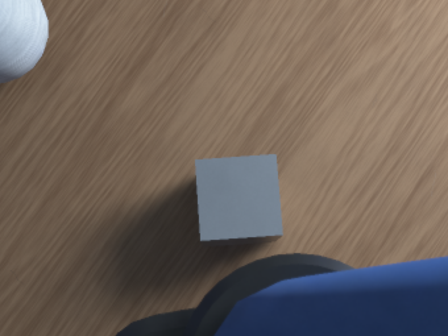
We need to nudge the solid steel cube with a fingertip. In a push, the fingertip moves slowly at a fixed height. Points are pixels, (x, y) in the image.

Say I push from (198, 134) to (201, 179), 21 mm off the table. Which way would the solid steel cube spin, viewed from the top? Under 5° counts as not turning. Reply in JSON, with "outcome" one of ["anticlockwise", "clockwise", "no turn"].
{"outcome": "anticlockwise"}
